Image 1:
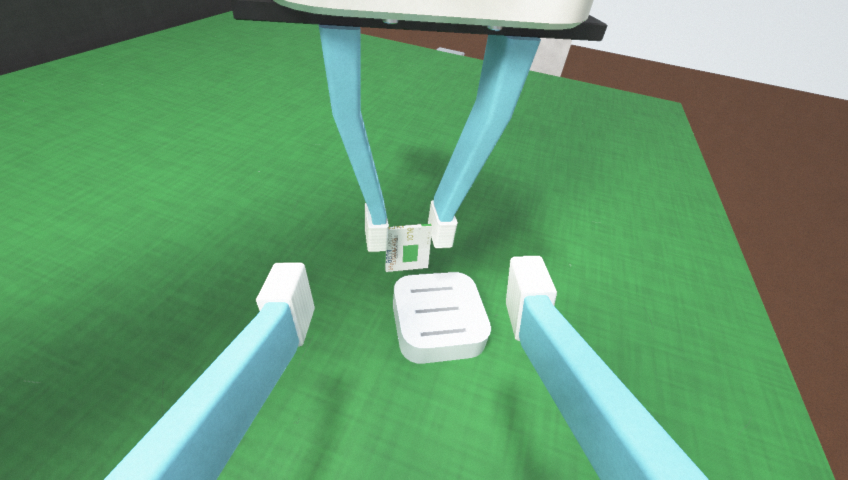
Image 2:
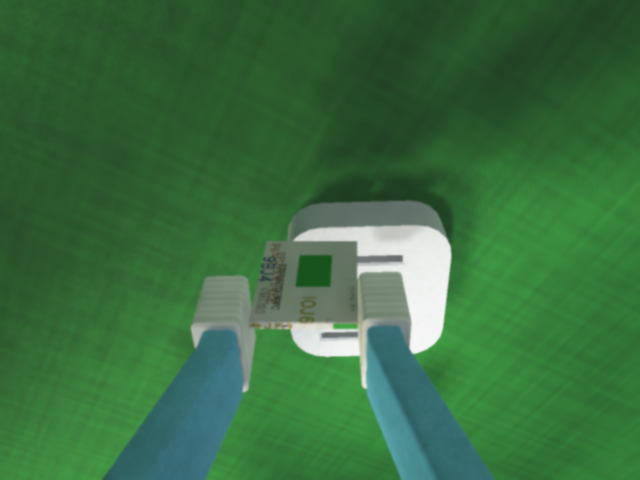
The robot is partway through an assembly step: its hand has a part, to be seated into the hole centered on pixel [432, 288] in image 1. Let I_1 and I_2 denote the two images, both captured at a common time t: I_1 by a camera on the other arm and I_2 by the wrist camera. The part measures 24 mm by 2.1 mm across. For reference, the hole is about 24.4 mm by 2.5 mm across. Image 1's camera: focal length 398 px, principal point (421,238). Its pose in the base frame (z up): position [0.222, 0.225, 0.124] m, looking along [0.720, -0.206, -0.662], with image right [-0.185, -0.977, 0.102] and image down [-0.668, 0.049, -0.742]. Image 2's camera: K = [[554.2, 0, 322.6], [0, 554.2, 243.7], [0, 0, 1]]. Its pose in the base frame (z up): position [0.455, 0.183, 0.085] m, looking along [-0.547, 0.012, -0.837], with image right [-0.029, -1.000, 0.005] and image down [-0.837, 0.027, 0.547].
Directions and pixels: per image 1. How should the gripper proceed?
Swing the part's tail end 2 degrees right, pivoting on its leading end. Shift the part 16.0 mm right and 6.3 mm toward the camera. Then guide it straight in.
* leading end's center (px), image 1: (406,268)
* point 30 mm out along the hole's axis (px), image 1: (439,250)
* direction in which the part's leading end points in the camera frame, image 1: [-0.06, 0.72, 0.69]
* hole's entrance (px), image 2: (361,260)
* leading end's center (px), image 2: (312,243)
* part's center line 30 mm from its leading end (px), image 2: (304,320)
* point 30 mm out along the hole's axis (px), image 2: (368,331)
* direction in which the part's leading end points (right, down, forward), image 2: [0.04, -0.56, 0.82]
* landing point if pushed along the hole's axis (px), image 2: (312,230)
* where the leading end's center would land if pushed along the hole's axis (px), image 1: (405,276)
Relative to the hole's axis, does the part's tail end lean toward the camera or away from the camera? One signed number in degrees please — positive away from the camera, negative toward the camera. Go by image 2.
+1
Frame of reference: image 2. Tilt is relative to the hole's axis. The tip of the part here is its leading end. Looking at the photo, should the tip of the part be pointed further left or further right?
It should be pointed further left.
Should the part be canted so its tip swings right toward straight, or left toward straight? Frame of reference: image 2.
Left
